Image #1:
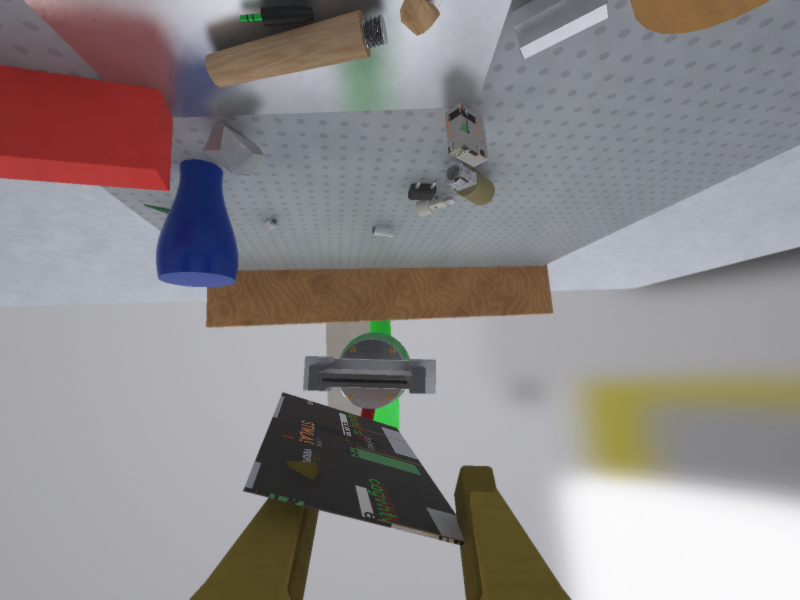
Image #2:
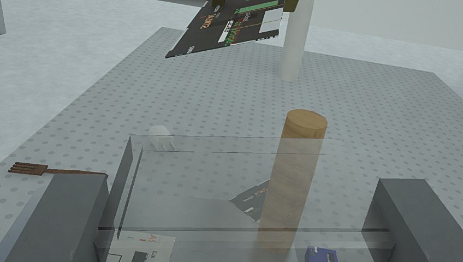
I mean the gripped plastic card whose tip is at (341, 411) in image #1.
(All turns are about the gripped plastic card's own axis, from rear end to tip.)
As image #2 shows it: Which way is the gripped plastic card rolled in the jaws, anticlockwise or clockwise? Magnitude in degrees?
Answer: 19° anticlockwise
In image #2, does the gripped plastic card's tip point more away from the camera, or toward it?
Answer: Toward
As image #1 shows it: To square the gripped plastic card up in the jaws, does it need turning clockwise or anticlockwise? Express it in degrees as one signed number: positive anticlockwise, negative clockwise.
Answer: +19
